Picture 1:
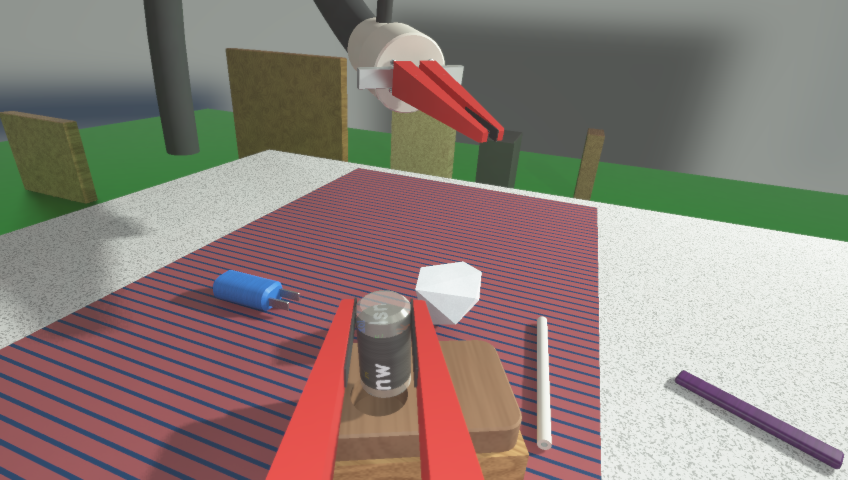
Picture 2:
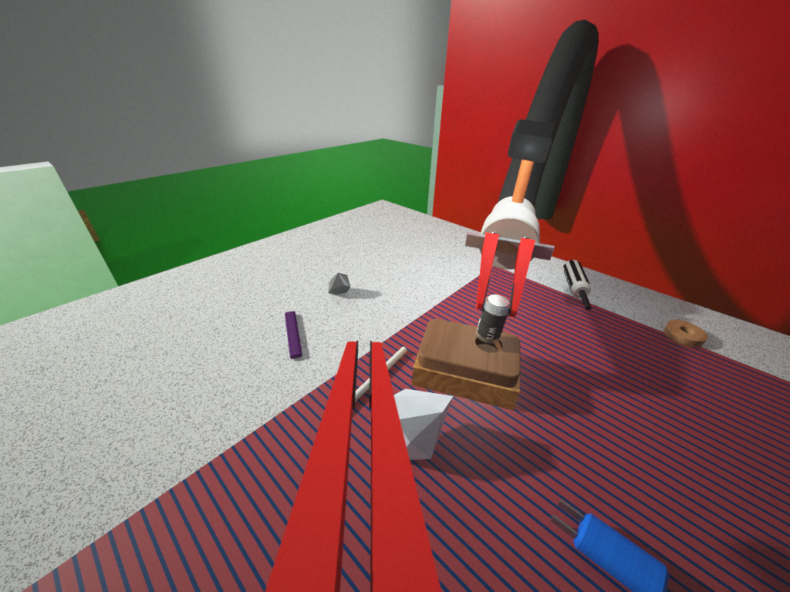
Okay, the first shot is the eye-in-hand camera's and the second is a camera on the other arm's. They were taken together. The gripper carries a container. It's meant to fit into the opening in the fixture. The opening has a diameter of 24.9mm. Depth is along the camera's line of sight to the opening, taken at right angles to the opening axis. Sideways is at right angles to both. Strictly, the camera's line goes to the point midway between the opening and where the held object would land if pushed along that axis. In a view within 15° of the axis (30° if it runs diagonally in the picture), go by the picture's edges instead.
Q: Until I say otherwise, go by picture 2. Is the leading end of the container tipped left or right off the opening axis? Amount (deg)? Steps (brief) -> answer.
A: Leading end at (487, 336)
30 mm back along its center line: (495, 310)
If it were straight, that would be at (493, 310)
The difference has a component of 1.9 px right
At about 1.21 px/mm, that's 1.9 / 1.21 = 1.6 mm
Its top leans asin(1.6 / 30) = 3° that way, so its leading end points left
=> left, 3°
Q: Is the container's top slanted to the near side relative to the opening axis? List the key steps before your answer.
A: If it were straight, the container would be seen about 50° from end-on
It's seen about 52° from end-on
Its top leans 52 - 50 = 2° to the far side, so its leading end points to the near side
=> no
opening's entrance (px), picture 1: (379, 393)
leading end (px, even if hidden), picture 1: (386, 381)
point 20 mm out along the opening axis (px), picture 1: (380, 357)
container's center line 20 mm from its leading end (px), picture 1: (384, 345)
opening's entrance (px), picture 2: (488, 343)
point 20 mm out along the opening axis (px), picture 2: (492, 326)
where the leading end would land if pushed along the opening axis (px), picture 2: (485, 342)
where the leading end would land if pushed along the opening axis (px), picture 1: (385, 393)
